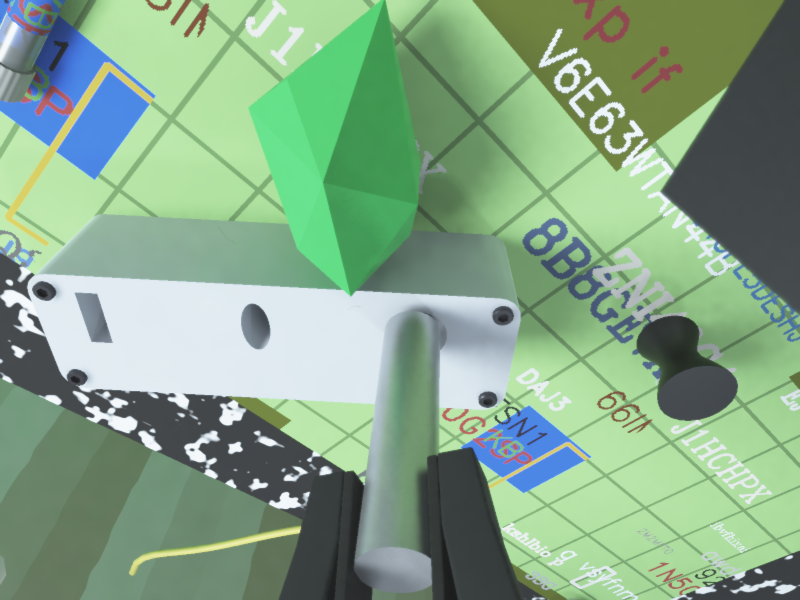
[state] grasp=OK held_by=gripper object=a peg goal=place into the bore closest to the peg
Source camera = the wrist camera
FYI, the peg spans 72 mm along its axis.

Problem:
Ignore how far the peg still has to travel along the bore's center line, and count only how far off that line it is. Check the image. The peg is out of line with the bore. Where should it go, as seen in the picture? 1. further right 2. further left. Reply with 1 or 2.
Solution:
1
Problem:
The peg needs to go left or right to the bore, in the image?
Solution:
Right
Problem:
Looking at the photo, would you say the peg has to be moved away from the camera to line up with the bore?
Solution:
Yes
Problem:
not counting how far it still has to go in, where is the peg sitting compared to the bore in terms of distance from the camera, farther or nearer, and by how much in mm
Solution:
nearer, 3.6 mm
